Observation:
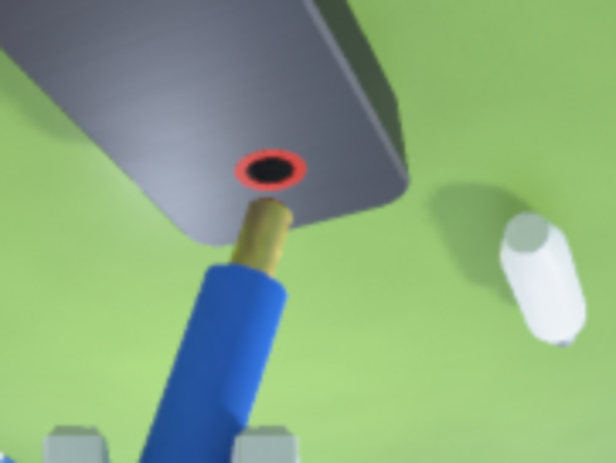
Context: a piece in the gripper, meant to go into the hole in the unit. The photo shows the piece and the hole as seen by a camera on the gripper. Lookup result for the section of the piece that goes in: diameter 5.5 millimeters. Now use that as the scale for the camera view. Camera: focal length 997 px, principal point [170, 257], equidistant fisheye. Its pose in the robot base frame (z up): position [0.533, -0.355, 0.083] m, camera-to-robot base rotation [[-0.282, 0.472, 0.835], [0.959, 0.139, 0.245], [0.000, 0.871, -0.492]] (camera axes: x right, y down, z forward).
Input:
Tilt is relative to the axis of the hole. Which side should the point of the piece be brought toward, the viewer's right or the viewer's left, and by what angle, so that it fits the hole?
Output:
The viewer's left, 19°
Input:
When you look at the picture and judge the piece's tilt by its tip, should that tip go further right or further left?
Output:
The tip should go further left.
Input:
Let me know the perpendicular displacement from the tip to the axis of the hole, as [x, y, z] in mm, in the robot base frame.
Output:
[-0.6, -0.2, 0.0]
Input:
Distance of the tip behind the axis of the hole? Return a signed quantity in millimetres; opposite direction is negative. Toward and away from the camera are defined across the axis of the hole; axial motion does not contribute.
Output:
1
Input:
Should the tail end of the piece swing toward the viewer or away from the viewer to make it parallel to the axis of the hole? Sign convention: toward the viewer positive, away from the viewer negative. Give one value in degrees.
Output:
2
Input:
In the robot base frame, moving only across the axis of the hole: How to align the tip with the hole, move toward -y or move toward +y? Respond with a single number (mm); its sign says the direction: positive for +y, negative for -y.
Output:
0
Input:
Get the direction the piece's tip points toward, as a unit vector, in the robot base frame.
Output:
[-0.15, 0.29, -0.95]
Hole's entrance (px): [270, 170]
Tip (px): [272, 206]
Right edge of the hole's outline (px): [295, 169]
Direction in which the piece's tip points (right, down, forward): [0.32, -0.86, 0.41]
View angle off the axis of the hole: 56 degrees
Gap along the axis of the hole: 5 mm
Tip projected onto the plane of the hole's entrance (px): [269, 173]
